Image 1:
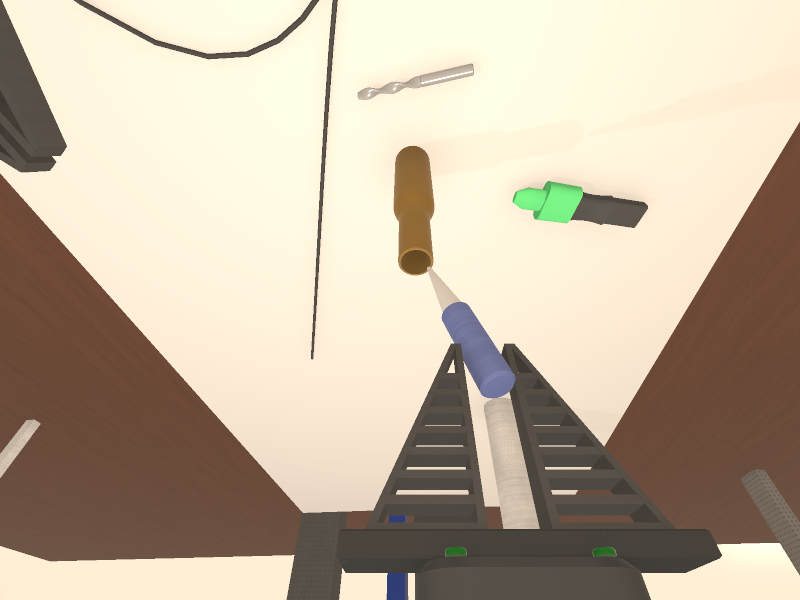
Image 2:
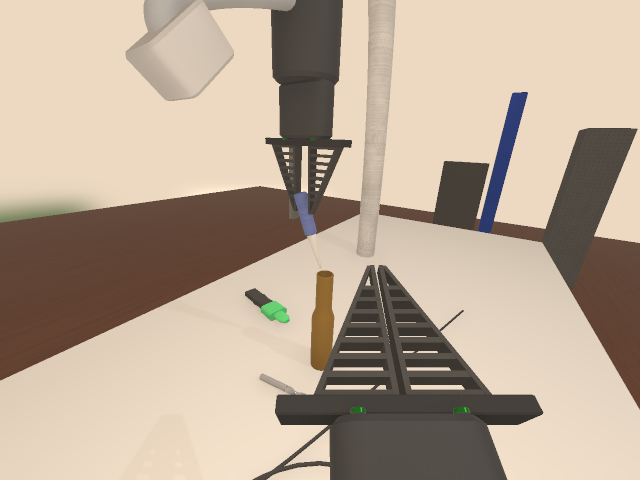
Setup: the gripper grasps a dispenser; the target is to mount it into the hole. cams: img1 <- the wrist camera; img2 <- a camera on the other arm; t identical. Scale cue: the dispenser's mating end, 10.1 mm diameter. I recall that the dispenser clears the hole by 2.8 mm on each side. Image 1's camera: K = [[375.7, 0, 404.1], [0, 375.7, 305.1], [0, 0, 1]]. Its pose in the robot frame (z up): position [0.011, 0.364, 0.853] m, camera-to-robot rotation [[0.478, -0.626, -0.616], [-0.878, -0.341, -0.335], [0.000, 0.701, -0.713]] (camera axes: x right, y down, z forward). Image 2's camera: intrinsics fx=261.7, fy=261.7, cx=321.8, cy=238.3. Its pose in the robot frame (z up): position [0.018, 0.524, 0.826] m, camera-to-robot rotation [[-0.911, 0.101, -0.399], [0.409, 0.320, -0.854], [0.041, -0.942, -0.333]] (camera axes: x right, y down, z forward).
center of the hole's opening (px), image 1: (415, 262)
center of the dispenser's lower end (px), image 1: (428, 268)
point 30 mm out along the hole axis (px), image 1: (417, 302)
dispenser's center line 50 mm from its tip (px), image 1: (464, 328)
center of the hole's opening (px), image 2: (325, 274)
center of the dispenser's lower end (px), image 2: (320, 268)
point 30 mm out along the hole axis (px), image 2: (326, 247)
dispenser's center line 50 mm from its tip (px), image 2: (308, 223)
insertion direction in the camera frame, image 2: [-0.04, 0.94, 0.33]
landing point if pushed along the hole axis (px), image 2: (320, 272)
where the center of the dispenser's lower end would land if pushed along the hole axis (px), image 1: (428, 262)
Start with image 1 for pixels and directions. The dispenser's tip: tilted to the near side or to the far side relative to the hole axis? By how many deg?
far side, 8°
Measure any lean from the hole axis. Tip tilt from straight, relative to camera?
8° away from the camera.
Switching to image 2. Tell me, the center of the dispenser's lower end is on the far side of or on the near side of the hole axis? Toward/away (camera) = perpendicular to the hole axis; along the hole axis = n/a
far side
